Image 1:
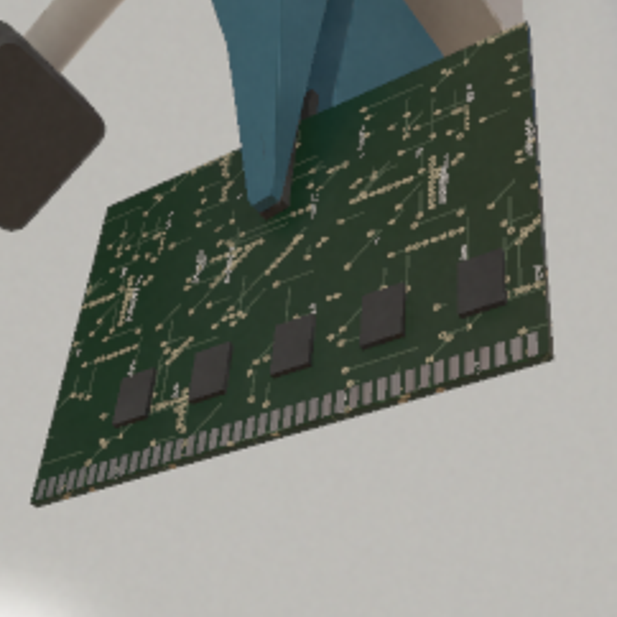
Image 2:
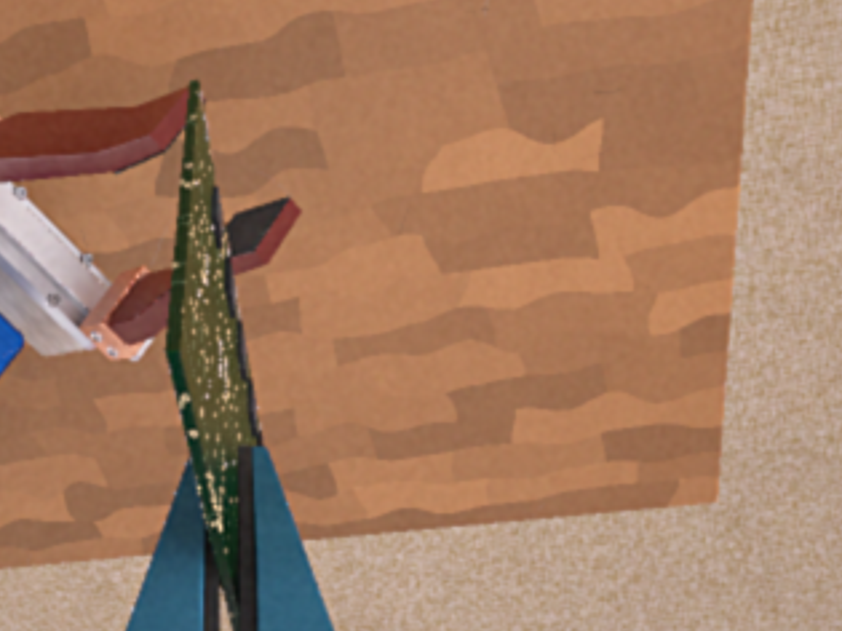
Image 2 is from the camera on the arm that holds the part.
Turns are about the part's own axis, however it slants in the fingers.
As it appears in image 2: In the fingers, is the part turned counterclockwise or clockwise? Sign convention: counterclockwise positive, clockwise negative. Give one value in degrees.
8.4
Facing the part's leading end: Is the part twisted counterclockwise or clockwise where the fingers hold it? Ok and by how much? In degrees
Clockwise, 8.4°
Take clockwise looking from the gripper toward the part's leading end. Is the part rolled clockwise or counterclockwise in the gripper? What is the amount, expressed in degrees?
Counterclockwise, 8.4°
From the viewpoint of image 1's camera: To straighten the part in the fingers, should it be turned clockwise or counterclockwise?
Counterclockwise
